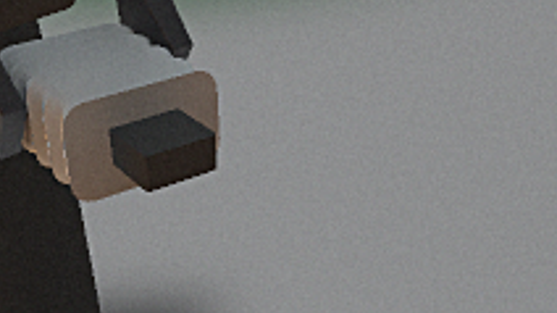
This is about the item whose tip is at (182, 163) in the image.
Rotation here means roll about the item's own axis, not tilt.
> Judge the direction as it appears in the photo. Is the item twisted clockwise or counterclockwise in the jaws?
clockwise
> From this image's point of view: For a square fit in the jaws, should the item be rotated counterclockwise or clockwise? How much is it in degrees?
counterclockwise, 6°
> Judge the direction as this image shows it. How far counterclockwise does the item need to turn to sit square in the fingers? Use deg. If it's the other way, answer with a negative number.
6
